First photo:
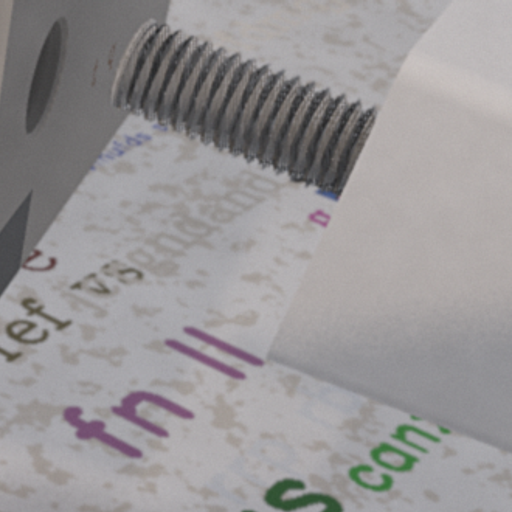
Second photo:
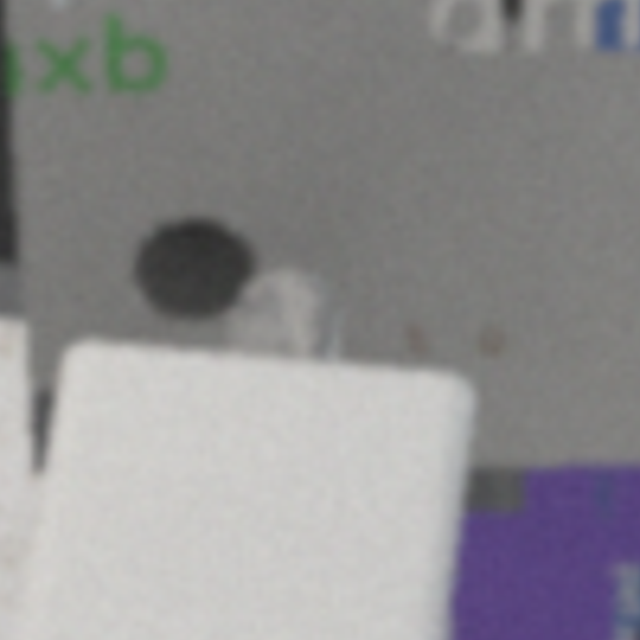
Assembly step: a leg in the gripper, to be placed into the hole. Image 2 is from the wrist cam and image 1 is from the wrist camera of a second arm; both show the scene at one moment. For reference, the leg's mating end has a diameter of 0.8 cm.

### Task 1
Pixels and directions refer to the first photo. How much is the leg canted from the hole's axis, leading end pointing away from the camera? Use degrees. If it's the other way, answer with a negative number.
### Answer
3
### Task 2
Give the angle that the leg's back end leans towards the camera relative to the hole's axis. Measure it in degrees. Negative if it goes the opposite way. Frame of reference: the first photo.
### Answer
3
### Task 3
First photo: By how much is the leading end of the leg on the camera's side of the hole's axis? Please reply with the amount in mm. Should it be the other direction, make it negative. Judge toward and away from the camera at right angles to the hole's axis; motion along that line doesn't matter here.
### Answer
-6.6
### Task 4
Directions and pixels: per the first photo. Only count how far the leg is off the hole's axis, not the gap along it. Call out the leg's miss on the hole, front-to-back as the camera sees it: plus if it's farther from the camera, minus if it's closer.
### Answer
+6.6 mm
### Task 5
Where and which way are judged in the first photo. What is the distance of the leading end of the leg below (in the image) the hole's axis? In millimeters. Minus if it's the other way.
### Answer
-2.7
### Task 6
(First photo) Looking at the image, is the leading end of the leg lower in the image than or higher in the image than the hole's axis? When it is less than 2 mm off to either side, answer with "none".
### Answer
higher
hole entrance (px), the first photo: (47, 79)
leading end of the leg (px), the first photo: (130, 62)
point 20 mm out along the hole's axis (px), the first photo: (294, 134)
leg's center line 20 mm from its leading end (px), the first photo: (358, 154)
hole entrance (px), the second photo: (194, 273)
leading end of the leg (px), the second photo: (290, 309)
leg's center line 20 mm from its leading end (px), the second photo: (263, 493)
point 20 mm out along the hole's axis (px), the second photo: (192, 423)
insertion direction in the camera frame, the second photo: [0.05, -0.42, 0.91]
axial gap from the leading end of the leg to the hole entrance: 5.1 mm
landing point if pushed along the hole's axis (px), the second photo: (288, 274)
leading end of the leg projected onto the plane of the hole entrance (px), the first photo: (72, 50)
